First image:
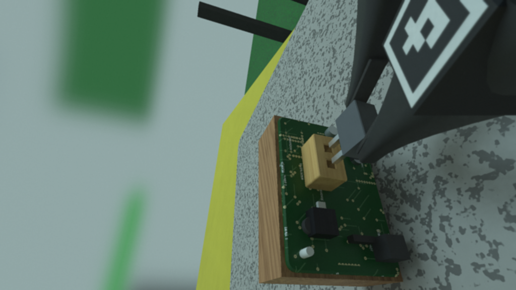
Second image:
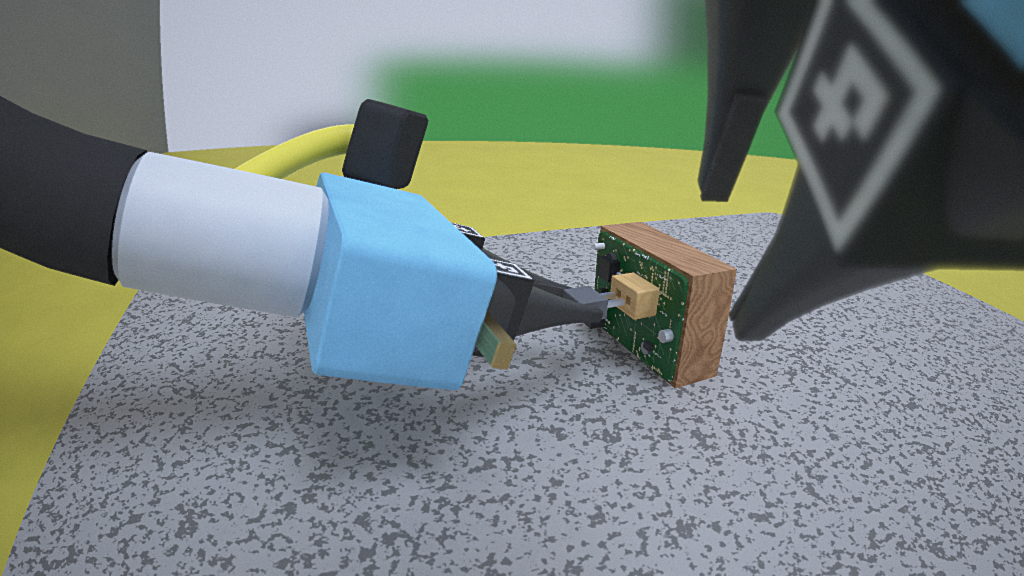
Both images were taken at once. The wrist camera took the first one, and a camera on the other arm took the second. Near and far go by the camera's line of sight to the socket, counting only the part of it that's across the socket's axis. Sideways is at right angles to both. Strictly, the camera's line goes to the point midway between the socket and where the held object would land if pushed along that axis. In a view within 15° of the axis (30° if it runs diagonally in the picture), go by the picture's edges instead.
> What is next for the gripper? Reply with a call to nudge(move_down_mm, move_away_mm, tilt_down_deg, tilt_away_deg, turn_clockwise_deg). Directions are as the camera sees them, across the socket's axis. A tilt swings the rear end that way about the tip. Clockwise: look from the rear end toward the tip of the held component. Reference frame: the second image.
nudge(0.0, 0.0, 0, 0, 0)
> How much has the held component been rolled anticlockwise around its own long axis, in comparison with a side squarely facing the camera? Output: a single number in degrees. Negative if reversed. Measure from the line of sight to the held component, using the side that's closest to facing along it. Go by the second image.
-28
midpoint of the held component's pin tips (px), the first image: [332, 153]
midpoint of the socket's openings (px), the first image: [329, 155]
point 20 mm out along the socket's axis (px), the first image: [358, 130]
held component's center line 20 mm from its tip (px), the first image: [362, 126]
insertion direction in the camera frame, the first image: [-0.32, 0.52, 0.79]
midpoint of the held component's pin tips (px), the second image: [618, 298]
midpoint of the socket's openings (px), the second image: [622, 297]
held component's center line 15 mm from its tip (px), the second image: [590, 302]
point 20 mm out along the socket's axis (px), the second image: [585, 303]
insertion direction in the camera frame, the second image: [0.92, -0.13, 0.37]
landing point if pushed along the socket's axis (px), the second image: [622, 297]
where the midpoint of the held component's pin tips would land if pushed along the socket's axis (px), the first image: [329, 155]
